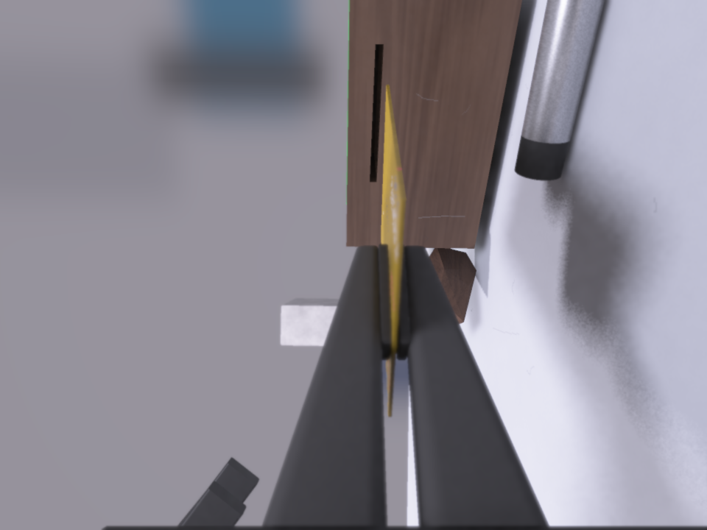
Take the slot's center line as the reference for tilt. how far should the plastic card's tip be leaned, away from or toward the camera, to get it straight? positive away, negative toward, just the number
-2.1°
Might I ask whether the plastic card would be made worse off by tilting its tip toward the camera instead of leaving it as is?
No
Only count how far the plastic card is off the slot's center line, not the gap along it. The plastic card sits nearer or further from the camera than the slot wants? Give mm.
Further, 4.4 mm.
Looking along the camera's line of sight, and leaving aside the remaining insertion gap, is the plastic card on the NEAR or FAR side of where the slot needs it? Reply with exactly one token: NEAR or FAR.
FAR
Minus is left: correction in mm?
-0.9 mm
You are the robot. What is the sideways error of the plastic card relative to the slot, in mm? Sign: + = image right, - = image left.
+0.9 mm
